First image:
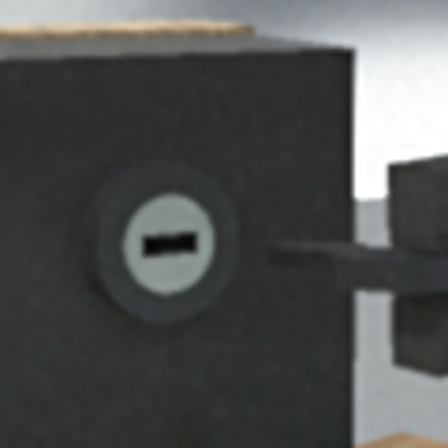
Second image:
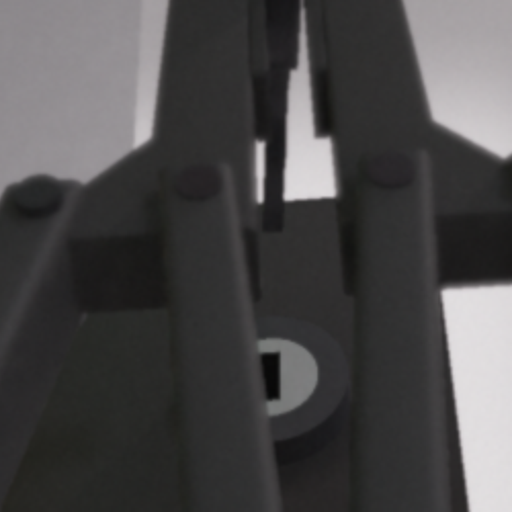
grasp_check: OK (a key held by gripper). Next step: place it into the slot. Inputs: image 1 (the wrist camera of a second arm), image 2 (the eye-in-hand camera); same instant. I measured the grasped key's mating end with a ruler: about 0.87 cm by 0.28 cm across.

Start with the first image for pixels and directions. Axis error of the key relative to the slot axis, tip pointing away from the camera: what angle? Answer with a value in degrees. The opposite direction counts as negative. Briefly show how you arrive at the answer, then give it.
If it were straight, the key would be seen about 32° from end-on
It's seen about 26° from end-on
Its rear end leans 32 - 26 = 6° toward the camera, so its tip points away from the camera
Final answer: +6
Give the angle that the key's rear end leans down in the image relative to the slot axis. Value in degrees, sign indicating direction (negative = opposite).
-5
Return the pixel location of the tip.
(287, 252)
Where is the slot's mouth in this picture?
(169, 244)
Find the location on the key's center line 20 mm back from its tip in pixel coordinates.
(356, 258)
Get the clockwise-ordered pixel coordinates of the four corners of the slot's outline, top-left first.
(141, 235), (197, 230), (197, 253), (141, 258)
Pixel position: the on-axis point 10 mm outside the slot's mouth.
(201, 254)
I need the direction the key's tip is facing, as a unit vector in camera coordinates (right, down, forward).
[-0.51, -0.09, 0.86]
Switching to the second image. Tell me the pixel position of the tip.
(272, 226)
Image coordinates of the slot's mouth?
(269, 376)
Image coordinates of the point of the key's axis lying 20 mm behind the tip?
(276, 107)
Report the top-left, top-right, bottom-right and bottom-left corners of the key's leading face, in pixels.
(262, 220), (282, 220), (282, 232), (262, 232)
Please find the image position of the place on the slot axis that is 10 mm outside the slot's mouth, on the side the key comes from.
(262, 331)
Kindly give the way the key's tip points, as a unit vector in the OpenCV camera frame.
[-0.04, 0.85, 0.52]
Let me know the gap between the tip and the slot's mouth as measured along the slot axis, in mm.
32.4
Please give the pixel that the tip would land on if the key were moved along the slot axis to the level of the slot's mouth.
(293, 381)
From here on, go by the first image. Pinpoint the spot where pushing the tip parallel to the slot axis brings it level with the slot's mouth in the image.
(177, 219)
